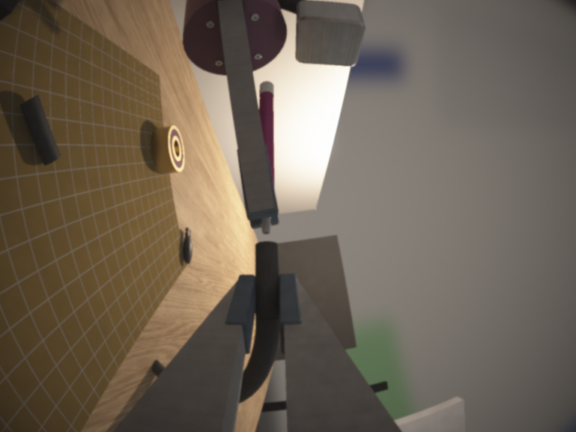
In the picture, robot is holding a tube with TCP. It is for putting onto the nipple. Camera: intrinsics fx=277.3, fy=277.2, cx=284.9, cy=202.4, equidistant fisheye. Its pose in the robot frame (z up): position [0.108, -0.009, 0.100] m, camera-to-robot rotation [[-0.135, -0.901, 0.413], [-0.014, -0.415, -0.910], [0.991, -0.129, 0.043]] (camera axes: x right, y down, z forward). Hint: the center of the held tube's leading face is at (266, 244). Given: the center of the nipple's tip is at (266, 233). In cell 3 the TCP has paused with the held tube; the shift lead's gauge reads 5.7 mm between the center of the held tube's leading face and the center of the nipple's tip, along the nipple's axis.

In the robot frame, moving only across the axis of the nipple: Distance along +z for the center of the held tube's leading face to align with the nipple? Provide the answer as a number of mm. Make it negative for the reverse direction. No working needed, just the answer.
-0.5
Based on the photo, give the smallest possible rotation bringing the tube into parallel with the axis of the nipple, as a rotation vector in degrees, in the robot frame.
[0, 0, 0]
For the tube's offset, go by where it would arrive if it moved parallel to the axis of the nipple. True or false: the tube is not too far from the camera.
True
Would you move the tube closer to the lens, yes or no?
No
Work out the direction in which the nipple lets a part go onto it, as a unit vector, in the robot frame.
[0.99, 0.00, 0.10]
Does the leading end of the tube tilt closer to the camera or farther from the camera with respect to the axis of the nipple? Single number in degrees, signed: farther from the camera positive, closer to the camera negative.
0
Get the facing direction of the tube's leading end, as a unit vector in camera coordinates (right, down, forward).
[-0.03, -0.91, 0.41]
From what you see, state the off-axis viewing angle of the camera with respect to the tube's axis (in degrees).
74 deg
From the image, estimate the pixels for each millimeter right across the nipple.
2.4
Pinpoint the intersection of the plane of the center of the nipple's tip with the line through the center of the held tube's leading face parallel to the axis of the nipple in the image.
(266, 230)
